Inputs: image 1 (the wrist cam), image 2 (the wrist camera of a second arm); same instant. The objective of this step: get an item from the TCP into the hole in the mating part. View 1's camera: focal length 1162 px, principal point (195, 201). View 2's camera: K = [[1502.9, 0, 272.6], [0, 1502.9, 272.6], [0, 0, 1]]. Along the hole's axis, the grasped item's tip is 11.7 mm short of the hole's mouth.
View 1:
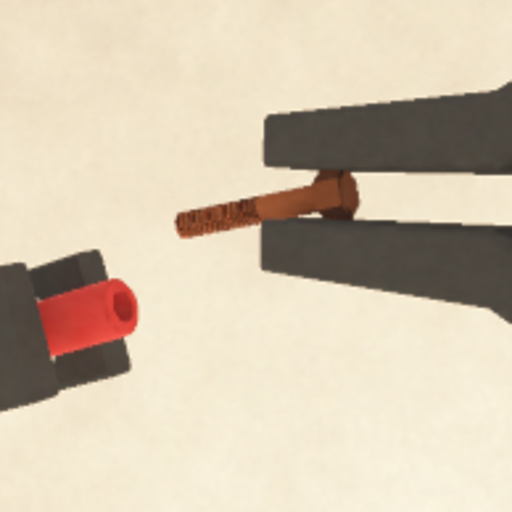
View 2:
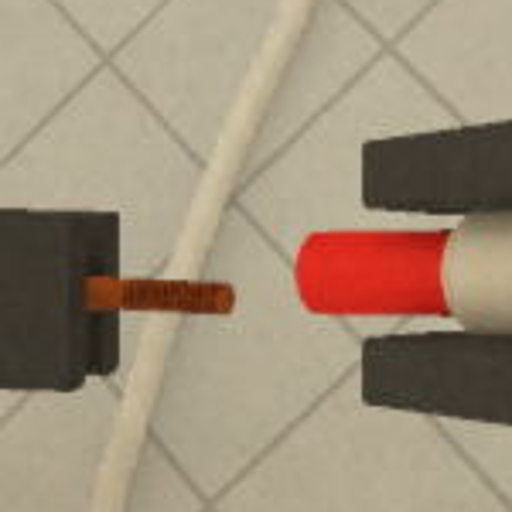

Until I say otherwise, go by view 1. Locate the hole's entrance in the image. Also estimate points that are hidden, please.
(123, 306)
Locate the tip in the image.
(181, 225)
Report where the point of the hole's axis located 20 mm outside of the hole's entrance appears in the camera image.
(273, 262)
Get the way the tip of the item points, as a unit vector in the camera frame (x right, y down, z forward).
[-0.86, 0.18, 0.48]
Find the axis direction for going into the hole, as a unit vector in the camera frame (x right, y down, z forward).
[-0.82, 0.27, 0.51]
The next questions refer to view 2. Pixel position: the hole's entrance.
(312, 273)
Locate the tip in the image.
(228, 299)
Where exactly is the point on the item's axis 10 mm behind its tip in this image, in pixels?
(128, 294)
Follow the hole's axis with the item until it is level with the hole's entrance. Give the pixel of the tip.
(348, 300)
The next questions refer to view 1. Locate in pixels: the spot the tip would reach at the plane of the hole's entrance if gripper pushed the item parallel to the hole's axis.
(96, 253)
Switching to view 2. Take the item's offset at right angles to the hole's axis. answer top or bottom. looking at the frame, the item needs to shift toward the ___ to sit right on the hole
top
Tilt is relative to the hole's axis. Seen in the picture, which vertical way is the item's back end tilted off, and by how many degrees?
Up, 2°
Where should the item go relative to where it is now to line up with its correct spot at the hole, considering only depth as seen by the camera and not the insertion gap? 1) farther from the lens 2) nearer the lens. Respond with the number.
2
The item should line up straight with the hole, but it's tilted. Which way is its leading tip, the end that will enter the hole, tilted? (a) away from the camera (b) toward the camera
a
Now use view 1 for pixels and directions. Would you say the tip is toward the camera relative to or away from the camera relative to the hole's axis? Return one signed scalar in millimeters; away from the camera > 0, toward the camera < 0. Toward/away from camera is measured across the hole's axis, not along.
-1.9
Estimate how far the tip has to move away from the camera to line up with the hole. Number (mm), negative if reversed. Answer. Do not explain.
+1.9
